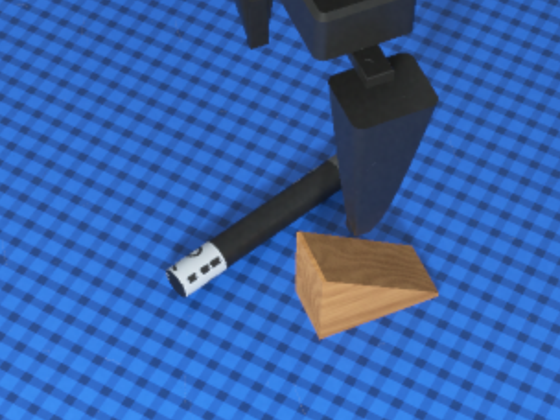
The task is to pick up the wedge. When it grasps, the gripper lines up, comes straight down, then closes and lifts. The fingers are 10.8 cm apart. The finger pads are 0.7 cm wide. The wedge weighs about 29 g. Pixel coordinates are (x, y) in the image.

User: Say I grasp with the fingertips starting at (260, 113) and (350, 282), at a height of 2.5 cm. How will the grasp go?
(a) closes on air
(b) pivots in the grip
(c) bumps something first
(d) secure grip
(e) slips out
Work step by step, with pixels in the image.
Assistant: Way in: a finger hits the wedge at (347, 276).
Answer: c
